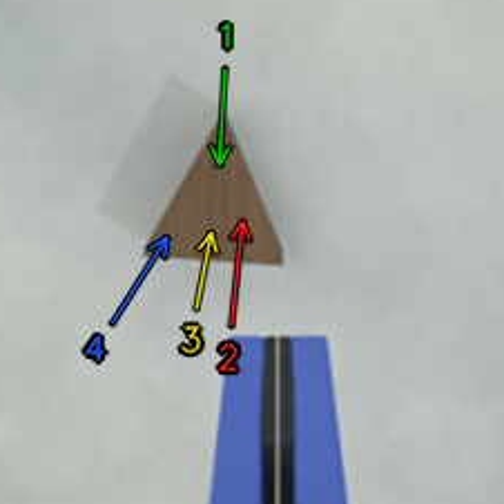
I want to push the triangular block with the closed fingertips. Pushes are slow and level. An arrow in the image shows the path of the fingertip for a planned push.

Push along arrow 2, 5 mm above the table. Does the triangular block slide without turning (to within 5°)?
No
